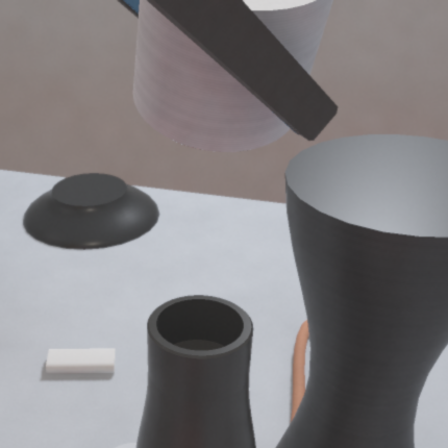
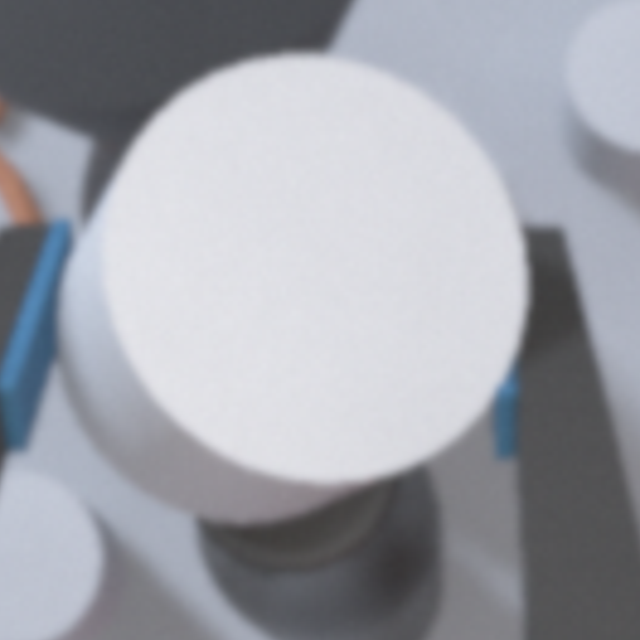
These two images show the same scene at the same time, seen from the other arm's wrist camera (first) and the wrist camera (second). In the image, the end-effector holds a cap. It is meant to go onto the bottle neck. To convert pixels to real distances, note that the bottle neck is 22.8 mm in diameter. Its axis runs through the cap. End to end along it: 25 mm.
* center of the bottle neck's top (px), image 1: [199, 323]
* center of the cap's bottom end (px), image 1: [215, 98]
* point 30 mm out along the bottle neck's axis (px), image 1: [203, 196]
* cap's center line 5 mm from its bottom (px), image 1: [219, 73]
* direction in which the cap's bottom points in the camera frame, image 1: [-0.04, 0.59, 0.81]
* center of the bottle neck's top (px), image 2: [288, 462]
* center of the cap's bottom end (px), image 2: [237, 339]
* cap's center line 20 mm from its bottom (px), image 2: [303, 279]
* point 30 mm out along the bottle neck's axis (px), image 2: [259, 405]
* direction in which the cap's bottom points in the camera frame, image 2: [-0.33, 0.28, 0.90]
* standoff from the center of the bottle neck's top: 49 mm
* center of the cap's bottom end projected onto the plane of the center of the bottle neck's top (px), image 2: [288, 447]
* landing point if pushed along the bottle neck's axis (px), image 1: [206, 321]
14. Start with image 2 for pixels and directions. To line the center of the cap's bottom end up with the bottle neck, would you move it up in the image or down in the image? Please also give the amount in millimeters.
down, 2 mm
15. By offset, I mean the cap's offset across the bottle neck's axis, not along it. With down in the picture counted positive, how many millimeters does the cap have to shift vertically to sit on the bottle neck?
2 mm
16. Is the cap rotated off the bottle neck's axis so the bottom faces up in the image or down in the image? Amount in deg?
up, 1°
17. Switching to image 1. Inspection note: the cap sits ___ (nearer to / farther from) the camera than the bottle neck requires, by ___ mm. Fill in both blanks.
Farther from, 1 mm
